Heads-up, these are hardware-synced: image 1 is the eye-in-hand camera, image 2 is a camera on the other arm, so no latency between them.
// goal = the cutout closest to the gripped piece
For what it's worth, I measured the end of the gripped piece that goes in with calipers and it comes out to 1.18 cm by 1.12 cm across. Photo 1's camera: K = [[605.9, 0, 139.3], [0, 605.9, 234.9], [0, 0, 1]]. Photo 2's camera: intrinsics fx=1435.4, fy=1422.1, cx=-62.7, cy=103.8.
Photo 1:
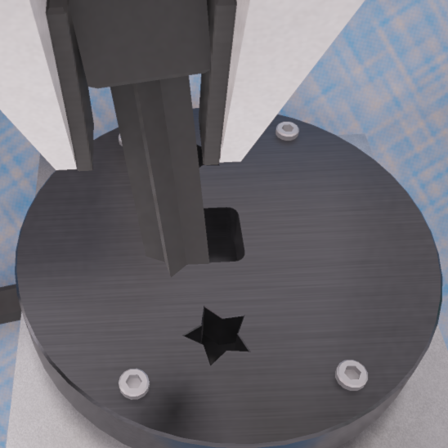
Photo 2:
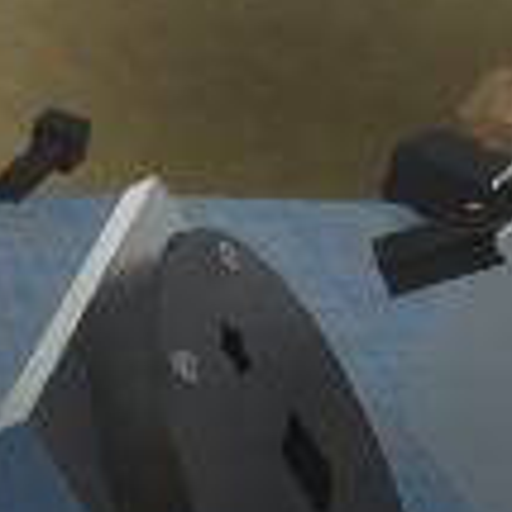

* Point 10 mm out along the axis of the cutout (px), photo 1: (221, 309)
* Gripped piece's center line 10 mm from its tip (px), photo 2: (434, 254)
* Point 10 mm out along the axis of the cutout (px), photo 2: (281, 330)
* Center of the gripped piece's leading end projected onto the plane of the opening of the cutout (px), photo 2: (242, 326)
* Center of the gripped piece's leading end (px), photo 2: (382, 270)
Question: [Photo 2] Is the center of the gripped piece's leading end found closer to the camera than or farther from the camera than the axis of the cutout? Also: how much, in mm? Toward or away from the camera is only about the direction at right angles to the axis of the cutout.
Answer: 8.0 mm farther
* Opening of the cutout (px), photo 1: (218, 333)
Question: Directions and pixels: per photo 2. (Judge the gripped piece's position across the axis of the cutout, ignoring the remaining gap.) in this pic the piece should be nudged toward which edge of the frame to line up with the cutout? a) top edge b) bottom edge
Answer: b
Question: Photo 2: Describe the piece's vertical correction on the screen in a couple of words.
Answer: Move it down
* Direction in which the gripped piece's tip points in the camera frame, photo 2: [-0.87, 0.35, 0.35]
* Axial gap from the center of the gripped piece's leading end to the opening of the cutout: 30.2 mm
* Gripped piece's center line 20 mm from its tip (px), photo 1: (166, 163)
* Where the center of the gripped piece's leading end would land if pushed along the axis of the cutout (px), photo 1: (178, 336)
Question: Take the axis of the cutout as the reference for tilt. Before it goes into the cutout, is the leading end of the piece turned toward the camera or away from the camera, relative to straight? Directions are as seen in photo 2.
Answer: toward
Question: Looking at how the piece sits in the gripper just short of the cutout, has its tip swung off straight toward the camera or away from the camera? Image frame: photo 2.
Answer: Its tip has swung 9° toward the camera.
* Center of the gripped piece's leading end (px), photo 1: (179, 252)
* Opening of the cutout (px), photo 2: (235, 348)
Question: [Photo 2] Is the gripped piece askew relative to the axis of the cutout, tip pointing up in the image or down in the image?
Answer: Up
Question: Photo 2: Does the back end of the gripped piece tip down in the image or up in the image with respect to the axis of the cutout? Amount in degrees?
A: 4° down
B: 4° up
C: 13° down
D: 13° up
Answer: A
